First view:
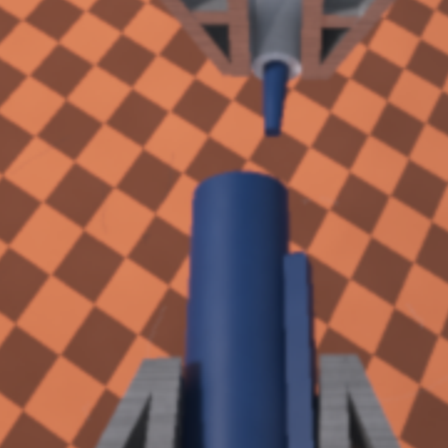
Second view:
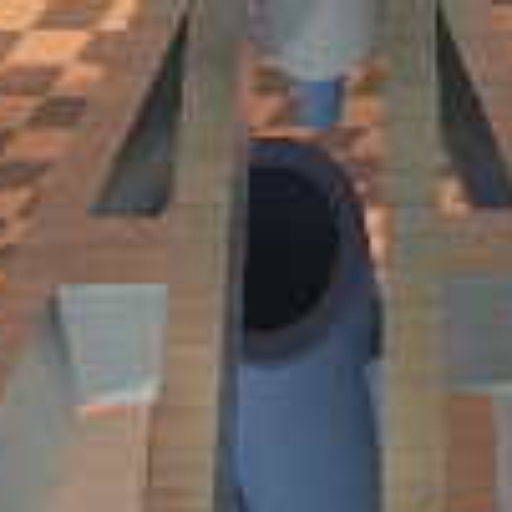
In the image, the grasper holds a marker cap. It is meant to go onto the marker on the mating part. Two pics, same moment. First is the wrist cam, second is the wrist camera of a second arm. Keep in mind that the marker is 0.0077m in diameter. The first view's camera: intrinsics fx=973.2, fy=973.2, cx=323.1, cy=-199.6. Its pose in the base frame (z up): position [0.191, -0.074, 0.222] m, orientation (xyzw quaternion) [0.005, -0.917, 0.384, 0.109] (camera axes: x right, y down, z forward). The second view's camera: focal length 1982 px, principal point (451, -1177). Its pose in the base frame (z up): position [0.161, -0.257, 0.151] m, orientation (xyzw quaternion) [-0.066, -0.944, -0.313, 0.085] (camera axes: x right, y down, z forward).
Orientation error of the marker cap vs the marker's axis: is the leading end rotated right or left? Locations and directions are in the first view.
Left
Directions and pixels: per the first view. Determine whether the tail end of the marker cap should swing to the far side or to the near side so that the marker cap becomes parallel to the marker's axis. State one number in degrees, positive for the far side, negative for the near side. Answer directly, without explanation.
-3
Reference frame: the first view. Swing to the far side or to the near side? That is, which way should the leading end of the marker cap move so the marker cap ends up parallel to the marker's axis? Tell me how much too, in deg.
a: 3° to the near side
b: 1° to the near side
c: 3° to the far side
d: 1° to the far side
c
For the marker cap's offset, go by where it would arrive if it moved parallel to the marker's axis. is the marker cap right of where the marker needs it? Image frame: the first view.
no
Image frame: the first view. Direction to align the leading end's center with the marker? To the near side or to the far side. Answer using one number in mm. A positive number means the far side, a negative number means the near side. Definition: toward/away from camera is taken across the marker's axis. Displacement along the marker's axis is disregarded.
2.1
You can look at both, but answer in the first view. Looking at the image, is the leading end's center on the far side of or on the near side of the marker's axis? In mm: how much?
2.1 mm to the near side
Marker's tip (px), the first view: (272, 132)
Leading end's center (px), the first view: (240, 193)
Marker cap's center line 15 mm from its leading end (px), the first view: (239, 324)
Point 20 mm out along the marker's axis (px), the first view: (262, 287)
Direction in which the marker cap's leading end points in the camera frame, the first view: [-0.05, -0.66, 0.75]
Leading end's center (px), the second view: (265, 245)
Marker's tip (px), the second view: (321, 110)
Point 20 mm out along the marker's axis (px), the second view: (326, 283)
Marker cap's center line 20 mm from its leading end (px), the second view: (299, 383)
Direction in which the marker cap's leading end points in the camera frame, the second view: [-0.05, -0.83, -0.56]
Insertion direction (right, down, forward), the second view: [0.02, -0.86, -0.51]
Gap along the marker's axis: 9.8 mm
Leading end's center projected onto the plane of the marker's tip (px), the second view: (260, 157)
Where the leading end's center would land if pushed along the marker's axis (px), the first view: (246, 121)
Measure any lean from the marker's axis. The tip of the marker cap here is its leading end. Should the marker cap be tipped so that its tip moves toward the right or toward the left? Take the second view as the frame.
Its tip should move toward the right.
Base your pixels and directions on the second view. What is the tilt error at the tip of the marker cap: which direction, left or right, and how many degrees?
Left, 4°
